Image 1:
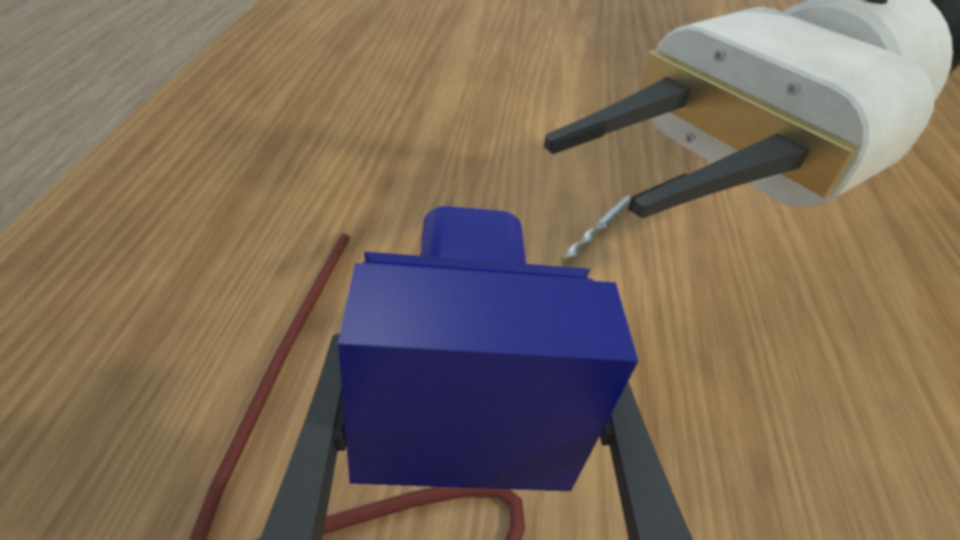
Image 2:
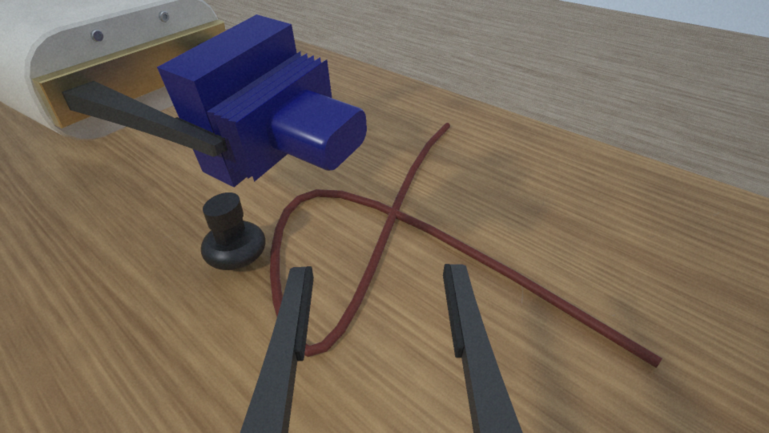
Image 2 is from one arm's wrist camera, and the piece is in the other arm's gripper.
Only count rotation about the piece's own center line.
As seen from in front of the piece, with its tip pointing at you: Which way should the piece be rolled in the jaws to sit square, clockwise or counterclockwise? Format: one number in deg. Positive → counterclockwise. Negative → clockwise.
-7
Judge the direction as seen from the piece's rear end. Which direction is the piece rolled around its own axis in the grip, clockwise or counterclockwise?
Clockwise
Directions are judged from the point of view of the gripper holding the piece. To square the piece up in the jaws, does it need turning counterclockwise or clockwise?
Counterclockwise
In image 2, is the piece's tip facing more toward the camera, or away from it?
Toward
